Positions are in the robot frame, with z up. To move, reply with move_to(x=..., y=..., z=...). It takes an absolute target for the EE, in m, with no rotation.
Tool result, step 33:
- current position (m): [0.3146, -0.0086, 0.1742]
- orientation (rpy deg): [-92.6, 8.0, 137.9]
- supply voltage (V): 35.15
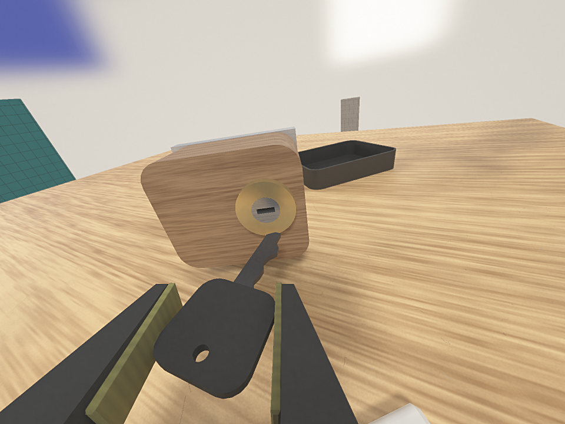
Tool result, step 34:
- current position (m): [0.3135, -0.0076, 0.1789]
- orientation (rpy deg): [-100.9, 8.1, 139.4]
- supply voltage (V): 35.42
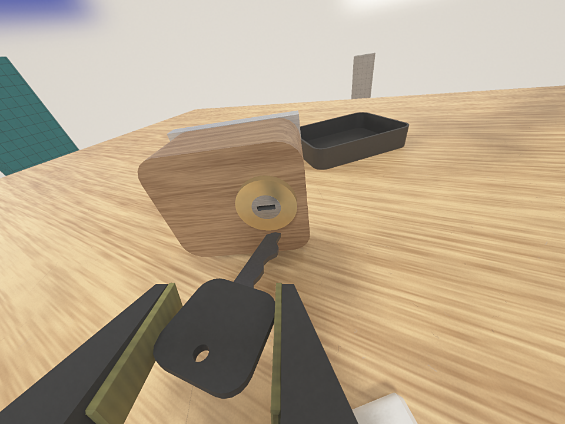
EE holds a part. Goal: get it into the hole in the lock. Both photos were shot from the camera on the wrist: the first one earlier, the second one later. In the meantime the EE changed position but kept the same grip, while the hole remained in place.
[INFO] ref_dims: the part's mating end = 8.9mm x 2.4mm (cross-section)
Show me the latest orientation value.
[-100.9, 8.1, 139.4]

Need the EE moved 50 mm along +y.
move_to(x=0.3135, y=0.0424, z=0.1789)
